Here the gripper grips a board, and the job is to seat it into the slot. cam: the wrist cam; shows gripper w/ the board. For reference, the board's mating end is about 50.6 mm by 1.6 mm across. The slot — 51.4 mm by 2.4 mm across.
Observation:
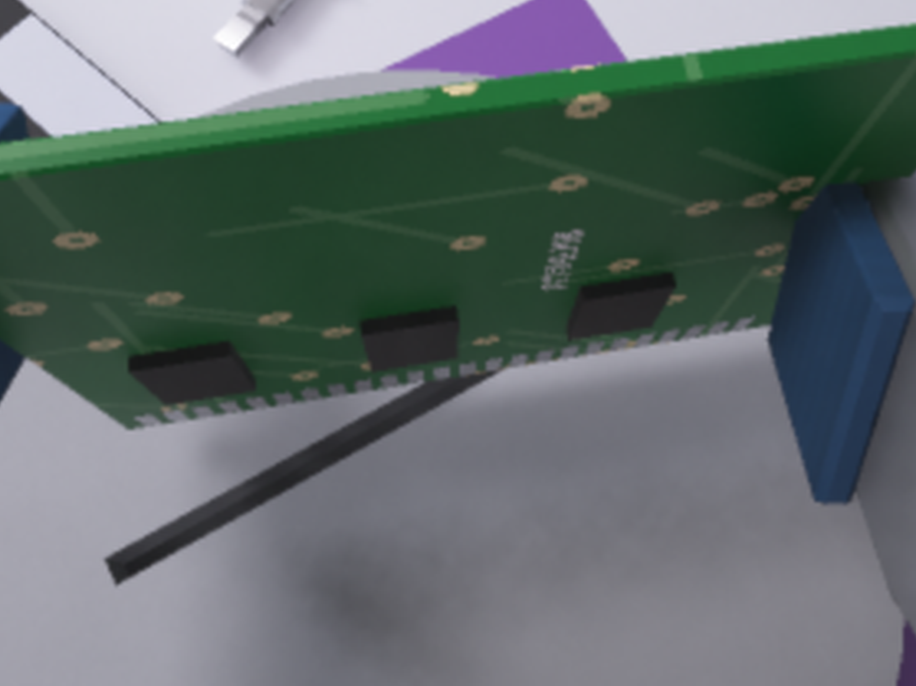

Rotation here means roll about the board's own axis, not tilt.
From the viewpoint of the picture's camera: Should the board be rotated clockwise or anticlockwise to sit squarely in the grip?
Clockwise
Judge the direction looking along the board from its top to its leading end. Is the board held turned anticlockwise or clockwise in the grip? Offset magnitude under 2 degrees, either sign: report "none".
Anticlockwise
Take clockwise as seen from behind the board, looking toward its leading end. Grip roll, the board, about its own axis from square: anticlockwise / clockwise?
Anticlockwise
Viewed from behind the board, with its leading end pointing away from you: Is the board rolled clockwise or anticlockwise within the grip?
Anticlockwise
